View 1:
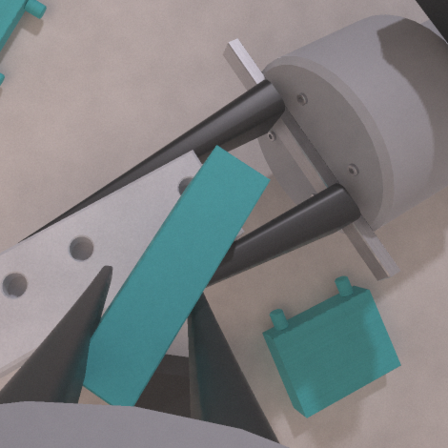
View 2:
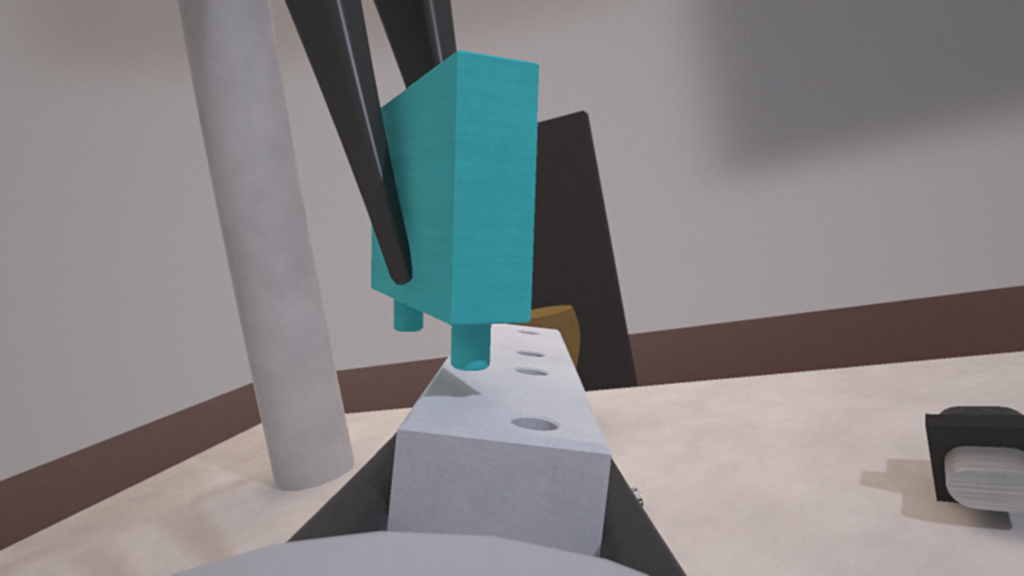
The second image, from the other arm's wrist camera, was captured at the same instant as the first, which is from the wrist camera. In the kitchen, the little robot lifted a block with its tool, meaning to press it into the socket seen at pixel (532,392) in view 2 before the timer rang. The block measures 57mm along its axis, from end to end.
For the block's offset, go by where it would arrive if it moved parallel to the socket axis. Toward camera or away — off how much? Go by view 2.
10 mm away from the camera.

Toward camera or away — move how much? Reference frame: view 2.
10 mm toward the camera.

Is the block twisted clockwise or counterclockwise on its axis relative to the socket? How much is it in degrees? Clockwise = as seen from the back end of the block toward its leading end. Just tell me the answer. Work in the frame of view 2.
Counterclockwise, 27°

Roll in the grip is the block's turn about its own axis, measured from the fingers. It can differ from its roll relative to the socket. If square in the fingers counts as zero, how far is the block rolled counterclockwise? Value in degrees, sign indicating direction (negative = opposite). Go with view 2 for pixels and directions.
-26

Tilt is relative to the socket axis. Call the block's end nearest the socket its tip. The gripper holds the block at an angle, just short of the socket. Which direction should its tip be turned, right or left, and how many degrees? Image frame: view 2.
Left, 4 degrees

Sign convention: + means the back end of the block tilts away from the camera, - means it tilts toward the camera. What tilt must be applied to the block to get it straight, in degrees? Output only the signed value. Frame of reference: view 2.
+2

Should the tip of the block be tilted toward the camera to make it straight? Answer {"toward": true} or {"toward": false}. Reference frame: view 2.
{"toward": true}
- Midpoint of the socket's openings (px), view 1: (136, 217)
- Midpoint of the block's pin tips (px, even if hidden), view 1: (149, 286)
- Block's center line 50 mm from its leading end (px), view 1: (171, 273)
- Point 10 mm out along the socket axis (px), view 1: (137, 210)
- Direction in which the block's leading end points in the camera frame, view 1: [-0.09, 0.27, 0.96]
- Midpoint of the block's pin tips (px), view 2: (434, 345)
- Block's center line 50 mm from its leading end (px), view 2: (439, 122)
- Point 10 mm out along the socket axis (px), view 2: (538, 345)
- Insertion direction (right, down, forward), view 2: [-0.11, 0.99, 0.05]
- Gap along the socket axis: 6 mm
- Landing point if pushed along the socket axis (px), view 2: (432, 371)
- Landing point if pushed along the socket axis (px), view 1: (148, 288)
